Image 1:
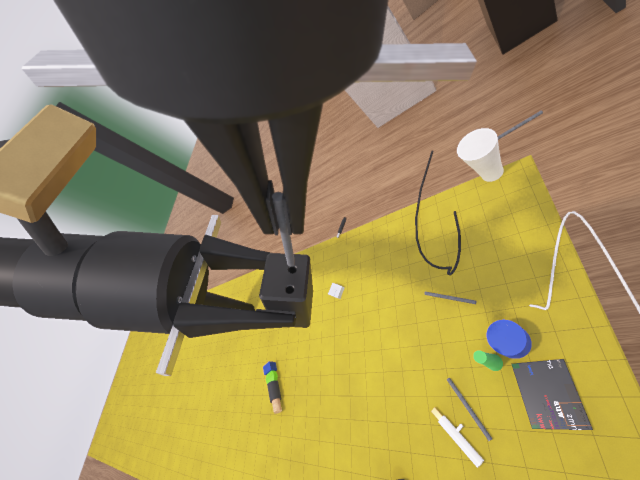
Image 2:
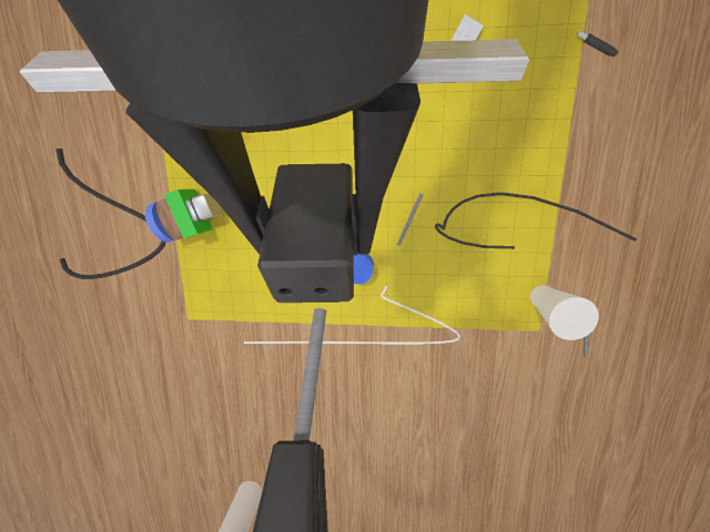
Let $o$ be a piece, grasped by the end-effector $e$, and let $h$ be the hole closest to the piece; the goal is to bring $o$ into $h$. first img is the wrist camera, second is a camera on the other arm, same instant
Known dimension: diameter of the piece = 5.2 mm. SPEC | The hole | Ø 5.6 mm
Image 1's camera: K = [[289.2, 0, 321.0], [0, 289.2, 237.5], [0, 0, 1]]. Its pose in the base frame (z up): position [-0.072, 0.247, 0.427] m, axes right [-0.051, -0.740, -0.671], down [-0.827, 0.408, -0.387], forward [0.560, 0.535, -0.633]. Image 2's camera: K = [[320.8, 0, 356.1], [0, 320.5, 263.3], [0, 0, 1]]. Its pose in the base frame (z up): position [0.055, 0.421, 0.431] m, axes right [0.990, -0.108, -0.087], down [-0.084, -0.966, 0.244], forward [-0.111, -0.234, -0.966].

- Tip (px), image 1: (291,263)
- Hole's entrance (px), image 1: (292,269)
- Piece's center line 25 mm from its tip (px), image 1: (287,245)
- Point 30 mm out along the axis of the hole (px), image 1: (287,246)
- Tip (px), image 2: (320,310)
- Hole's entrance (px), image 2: (321,291)
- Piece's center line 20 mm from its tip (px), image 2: (313,359)
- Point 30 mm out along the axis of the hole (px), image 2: (316,362)
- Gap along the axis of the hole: 8.9 mm
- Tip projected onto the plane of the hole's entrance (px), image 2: (321,291)
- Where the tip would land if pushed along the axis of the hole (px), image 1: (292,269)

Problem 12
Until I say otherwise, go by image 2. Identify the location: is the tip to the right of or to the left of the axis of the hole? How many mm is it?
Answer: 0.1 mm right

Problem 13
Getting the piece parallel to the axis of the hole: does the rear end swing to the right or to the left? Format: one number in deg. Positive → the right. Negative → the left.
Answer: 4

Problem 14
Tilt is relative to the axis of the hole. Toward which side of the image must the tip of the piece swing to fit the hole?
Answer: Left

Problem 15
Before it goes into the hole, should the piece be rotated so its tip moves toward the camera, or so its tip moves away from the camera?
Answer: It should be rotated so its tip moves away from the camera.

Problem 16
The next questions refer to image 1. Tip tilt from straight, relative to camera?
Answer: 5° away from the camera.

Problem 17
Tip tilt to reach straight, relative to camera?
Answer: 5° toward the camera.

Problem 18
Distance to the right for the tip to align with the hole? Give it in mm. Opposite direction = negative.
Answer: 0.0

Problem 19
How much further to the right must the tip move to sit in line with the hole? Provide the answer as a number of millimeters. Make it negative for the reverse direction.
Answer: 0.0
